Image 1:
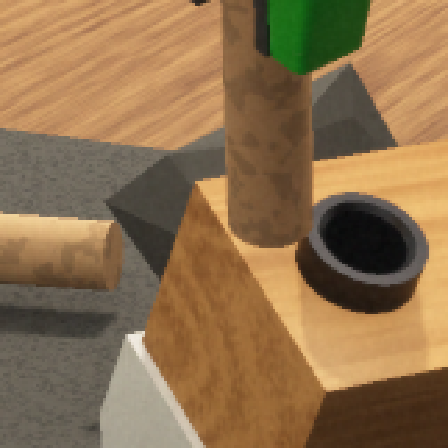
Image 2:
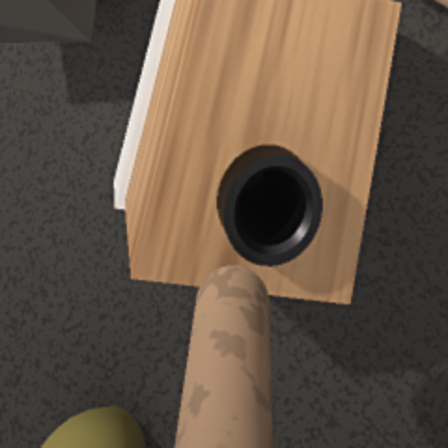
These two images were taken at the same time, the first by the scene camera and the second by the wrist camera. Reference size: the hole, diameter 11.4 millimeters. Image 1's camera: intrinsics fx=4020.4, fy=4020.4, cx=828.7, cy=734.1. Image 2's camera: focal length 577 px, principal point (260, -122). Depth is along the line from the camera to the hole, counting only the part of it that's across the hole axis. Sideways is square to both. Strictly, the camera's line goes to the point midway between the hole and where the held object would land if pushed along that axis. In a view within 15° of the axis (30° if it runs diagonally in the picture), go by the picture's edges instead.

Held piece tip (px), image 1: (270, 221)
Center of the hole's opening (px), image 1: (367, 238)
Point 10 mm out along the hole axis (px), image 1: (388, 184)
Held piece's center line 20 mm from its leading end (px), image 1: (267, 96)
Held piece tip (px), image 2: (232, 302)
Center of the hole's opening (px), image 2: (274, 209)
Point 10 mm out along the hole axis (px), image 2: (293, 237)
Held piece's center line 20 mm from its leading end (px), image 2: (225, 425)
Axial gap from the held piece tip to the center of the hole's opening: 1.7 mm
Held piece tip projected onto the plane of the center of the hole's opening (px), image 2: (230, 296)
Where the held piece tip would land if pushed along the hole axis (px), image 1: (267, 230)

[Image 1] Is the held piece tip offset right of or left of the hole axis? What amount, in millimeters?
Left, 12.5 mm

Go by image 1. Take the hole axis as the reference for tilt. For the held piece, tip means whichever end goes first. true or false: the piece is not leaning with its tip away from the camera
true

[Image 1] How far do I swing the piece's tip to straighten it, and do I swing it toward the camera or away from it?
2°, away from the camera

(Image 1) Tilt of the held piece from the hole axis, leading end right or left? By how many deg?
Right, 16°

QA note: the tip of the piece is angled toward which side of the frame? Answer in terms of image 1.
Right

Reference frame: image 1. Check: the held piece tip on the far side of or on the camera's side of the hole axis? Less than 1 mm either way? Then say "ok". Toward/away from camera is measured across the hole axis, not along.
Camera's side
